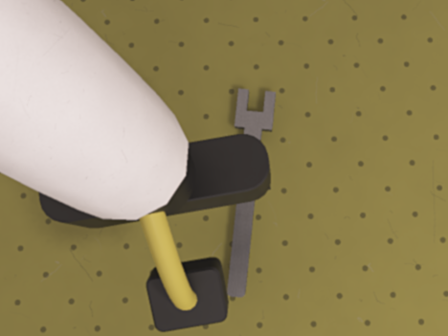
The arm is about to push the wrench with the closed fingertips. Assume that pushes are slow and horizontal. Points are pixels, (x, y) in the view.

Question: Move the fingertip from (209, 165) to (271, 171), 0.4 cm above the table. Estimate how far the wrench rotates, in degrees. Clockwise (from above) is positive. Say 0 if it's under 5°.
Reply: 21
